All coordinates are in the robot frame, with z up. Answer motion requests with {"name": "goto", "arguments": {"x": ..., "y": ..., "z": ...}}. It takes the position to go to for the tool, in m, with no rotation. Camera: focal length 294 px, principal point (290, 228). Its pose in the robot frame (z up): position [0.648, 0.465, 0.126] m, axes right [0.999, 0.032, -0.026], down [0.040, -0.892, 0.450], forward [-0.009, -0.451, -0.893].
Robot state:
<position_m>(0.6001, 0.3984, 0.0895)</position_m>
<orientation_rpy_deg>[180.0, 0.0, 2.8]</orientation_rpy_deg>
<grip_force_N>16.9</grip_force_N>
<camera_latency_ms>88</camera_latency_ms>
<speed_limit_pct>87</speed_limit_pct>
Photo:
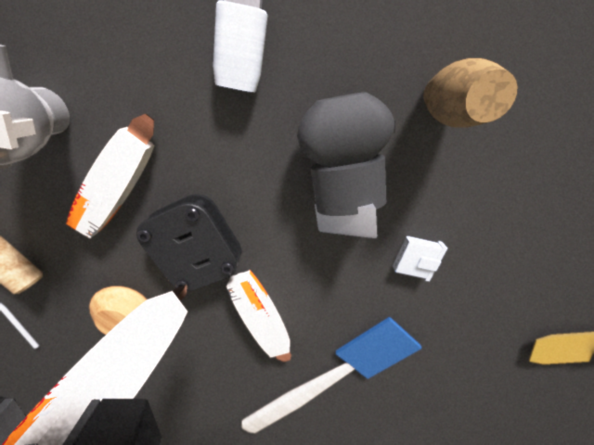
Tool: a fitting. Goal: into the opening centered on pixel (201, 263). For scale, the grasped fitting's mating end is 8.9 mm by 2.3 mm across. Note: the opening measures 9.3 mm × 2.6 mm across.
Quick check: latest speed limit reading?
87%
